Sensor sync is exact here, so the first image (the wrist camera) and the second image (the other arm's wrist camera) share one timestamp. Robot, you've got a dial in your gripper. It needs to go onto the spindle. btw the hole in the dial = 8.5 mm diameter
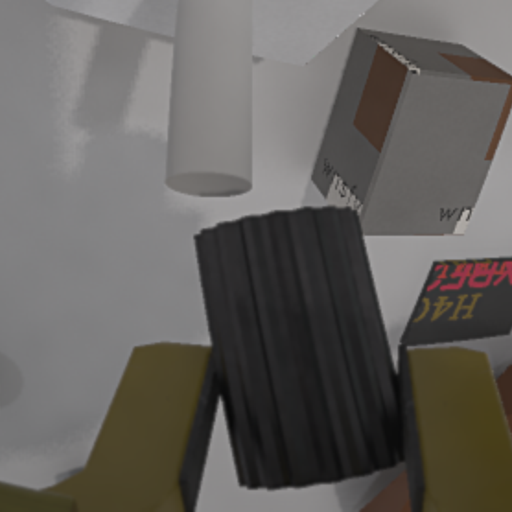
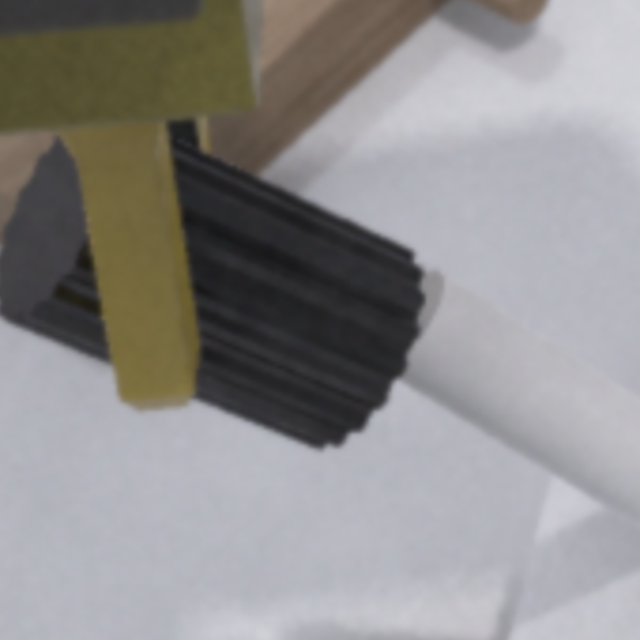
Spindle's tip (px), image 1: (208, 185)
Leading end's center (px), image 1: (276, 227)
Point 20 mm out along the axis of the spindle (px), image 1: (207, 396)
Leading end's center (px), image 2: (359, 346)
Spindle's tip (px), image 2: (408, 319)
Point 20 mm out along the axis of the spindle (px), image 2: (172, 171)
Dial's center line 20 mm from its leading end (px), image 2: (102, 232)
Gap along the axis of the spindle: 3.9 mm
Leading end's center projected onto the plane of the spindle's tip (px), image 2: (405, 374)
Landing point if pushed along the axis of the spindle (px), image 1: (275, 187)
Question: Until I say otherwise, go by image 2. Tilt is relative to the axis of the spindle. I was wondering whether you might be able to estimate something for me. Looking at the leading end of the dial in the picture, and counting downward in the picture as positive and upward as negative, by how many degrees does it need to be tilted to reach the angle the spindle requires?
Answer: +7°
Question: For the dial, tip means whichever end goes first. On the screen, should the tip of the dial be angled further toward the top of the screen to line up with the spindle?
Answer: No
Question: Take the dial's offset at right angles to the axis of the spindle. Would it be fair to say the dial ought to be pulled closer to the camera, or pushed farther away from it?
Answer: pushed
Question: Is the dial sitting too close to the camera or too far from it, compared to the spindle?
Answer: Too close
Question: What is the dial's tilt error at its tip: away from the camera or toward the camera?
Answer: The tip is off by 6° away from the camera.
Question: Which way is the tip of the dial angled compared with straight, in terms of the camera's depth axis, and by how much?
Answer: Away from the camera, 6°
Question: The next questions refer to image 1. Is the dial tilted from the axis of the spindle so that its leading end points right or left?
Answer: Left
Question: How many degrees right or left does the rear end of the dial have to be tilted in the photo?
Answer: 9° left.
